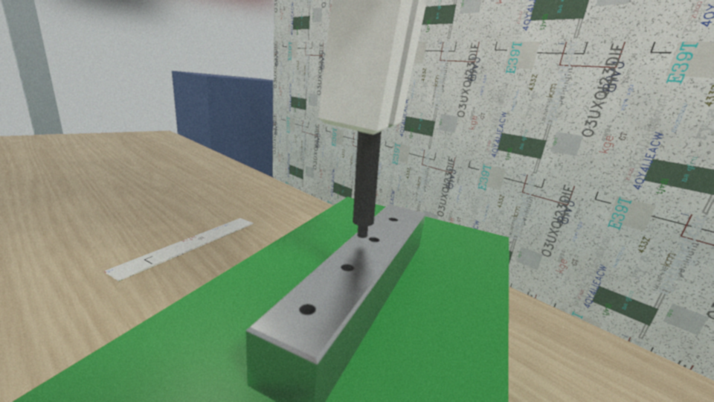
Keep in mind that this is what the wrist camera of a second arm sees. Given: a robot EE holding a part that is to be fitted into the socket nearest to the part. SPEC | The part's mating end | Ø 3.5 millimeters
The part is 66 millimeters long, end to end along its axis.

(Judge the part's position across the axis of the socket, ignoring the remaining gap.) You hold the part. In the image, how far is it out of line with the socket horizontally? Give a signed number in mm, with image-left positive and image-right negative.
+4 mm

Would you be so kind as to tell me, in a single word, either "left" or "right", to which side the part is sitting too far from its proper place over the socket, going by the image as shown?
left

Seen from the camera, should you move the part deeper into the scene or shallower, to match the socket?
Deeper

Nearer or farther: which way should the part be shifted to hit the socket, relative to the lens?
Farther

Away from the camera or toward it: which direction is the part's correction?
Away from the camera.

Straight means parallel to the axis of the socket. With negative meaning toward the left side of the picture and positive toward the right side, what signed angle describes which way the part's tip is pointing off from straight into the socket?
+2.4°
